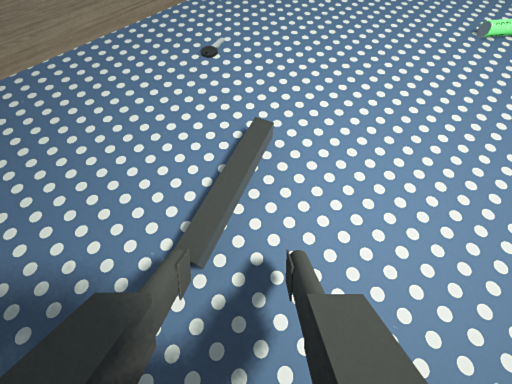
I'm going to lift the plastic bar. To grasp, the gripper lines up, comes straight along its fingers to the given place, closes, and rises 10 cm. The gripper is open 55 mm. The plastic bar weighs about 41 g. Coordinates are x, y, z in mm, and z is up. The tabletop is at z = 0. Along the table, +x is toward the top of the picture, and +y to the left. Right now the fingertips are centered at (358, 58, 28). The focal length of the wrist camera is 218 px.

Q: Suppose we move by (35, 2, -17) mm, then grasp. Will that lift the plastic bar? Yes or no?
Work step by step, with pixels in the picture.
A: Open fingertips: (201, 219) and (277, 219)
Their height above the table: 11 mm
Way in: a finger hits the plastic bar at (194, 242).
Answer: No

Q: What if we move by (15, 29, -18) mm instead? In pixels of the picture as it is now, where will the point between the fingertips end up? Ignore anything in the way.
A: (198, 246)

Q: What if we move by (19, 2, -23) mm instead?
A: (238, 243)

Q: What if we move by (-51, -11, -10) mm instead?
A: (258, 374)
